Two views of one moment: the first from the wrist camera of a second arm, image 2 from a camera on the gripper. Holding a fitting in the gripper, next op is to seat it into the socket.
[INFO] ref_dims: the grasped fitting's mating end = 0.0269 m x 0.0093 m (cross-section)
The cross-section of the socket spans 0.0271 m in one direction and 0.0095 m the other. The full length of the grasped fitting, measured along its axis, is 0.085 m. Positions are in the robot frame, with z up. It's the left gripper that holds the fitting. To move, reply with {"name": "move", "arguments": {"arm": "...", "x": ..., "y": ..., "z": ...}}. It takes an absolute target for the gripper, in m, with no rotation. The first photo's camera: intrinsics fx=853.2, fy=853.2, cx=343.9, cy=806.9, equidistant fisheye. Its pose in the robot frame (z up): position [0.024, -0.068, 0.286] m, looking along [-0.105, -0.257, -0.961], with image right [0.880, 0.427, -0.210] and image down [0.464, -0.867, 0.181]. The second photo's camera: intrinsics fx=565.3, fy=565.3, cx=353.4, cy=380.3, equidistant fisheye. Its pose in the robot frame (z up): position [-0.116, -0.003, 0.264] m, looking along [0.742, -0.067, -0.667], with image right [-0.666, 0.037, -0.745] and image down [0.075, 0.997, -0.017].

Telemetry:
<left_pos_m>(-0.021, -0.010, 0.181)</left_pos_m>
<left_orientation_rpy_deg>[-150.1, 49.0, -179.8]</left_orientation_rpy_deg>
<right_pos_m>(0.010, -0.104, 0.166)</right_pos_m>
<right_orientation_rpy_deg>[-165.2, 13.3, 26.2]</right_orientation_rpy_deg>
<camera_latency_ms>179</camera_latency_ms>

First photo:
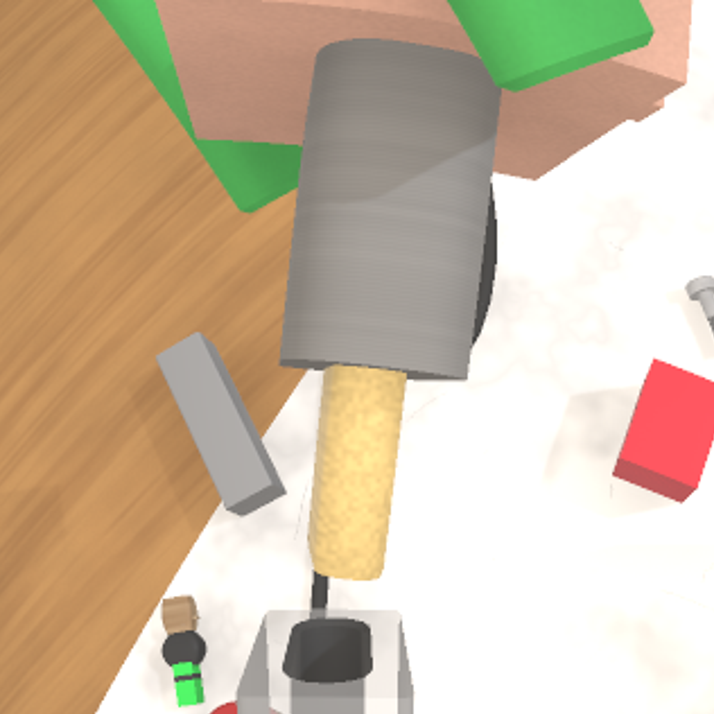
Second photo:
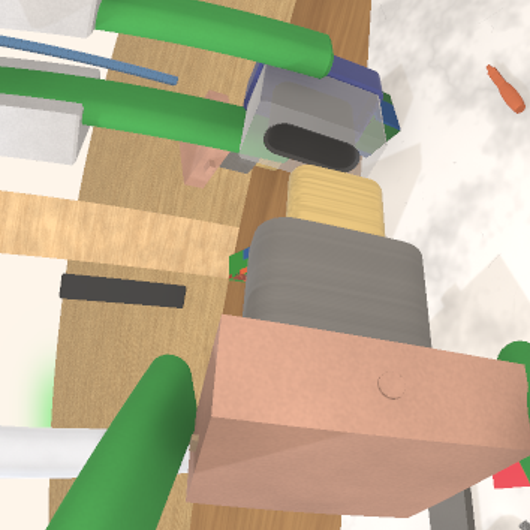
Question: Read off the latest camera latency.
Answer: 179 ms
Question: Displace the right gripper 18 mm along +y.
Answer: {"name": "move", "arguments": {"arm": "right", "x": 0.010, "y": -0.086, "z": 0.166}}
